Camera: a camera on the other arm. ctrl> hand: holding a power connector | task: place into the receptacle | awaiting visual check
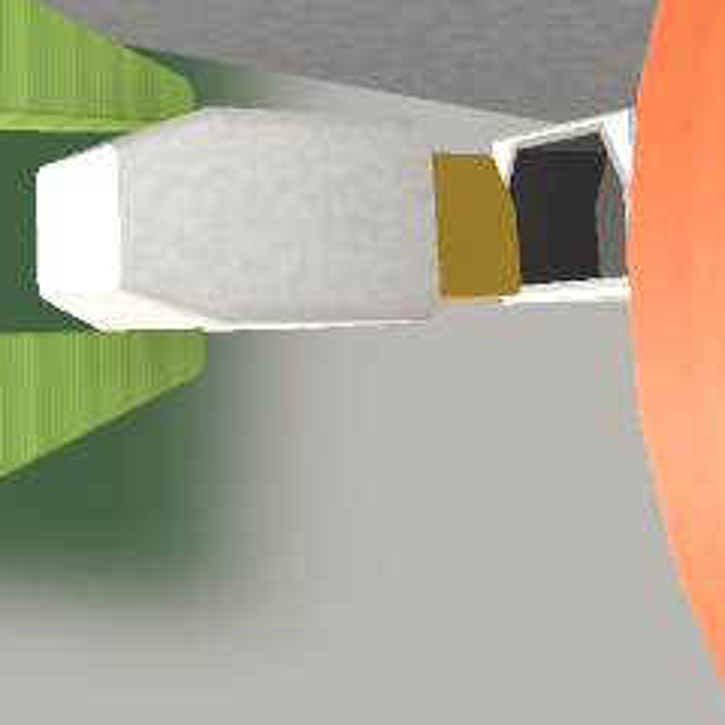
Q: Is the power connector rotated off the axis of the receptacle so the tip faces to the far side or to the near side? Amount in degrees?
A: far side, 3°
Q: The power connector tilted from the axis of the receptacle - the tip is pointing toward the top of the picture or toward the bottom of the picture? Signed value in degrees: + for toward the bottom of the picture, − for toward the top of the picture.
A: 0
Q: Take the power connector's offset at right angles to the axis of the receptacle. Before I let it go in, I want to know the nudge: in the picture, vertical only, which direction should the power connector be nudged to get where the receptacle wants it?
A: Up
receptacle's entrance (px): (561, 210)
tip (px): (459, 230)
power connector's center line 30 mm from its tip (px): (107, 226)
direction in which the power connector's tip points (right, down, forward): [0.90, 0.03, 0.43]
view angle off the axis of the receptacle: 49°
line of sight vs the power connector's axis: 50°
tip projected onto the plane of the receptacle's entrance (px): (557, 231)
